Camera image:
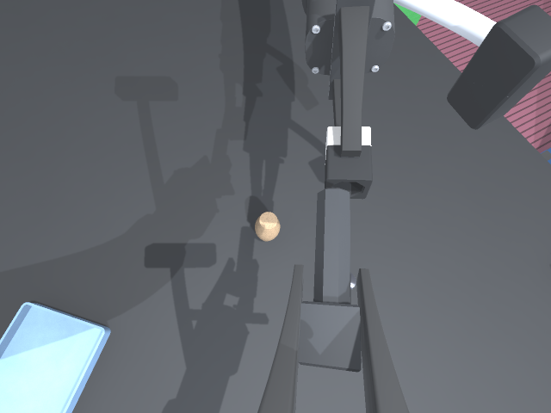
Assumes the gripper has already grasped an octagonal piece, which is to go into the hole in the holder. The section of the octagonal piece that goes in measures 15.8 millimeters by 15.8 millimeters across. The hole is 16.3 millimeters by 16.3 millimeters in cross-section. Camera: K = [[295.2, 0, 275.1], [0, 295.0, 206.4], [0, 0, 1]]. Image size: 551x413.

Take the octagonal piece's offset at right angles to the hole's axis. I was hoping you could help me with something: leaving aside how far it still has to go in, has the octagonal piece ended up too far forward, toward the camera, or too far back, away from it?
forward
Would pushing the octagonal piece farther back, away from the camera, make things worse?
No
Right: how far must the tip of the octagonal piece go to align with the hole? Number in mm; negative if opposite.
6.8
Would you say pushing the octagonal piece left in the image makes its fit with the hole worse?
Yes
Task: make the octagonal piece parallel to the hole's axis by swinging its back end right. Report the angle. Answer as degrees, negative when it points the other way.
0
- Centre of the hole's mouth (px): [347, 189]
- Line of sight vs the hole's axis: 63°
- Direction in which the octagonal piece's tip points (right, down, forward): [0.08, -0.93, 0.35]
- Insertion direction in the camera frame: [0.09, -0.92, 0.39]
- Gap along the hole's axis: 8.4 mm
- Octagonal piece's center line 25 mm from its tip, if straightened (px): [333, 240]
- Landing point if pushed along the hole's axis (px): [333, 179]
